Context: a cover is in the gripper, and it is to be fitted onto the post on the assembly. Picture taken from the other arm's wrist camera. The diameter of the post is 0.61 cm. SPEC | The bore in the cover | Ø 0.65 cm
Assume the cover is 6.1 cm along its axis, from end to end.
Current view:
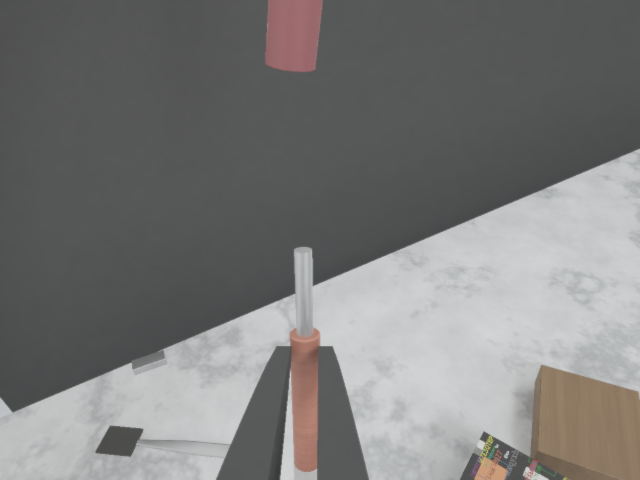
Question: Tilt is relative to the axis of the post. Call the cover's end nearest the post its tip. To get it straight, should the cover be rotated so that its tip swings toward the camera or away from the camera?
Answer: Toward the camera
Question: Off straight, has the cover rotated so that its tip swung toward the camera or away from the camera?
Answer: Away from the camera
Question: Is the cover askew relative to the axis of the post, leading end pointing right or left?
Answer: left
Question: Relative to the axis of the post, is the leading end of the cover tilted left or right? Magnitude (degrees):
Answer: 7° left
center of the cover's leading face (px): (290, 66)
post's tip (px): (303, 249)
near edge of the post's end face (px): (303, 252)
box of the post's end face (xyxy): [294, 247, 312, 252]
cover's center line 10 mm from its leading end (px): (293, 29)
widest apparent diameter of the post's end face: 18 px
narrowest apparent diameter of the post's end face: 6 px
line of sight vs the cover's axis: 80°
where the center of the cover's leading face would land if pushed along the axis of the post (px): (295, 251)
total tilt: 16°
